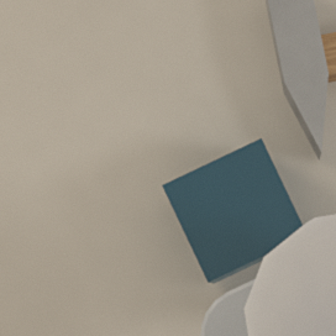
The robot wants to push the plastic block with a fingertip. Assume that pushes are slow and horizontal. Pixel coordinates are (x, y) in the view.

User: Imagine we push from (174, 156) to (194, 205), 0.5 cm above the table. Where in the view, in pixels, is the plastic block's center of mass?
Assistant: (236, 214)

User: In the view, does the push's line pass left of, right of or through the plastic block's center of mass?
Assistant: Left of it

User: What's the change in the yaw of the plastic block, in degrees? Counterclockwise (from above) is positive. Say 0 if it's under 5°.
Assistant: 14
